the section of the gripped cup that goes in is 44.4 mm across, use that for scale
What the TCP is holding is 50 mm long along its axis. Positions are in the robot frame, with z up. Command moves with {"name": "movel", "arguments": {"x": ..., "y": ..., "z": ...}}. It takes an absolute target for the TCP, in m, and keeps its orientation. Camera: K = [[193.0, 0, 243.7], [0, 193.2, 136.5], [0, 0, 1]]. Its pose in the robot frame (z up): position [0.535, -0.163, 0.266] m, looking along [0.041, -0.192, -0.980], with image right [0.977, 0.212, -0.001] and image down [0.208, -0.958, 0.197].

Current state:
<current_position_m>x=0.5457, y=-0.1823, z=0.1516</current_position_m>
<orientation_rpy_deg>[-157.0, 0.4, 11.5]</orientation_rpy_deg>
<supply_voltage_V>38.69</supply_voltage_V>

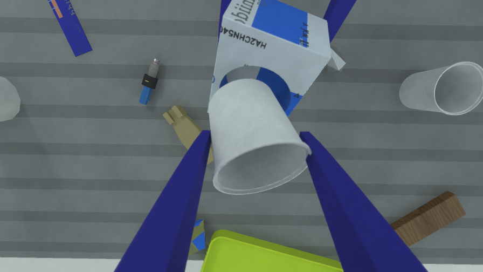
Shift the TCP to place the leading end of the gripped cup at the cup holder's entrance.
{"name": "movel", "arguments": {"x": 0.5527, "y": -0.1745, "z": 0.1465}}
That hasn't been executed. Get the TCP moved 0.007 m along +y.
{"name": "movel", "arguments": {"x": 0.5457, "y": -0.1753, "z": 0.1516}}
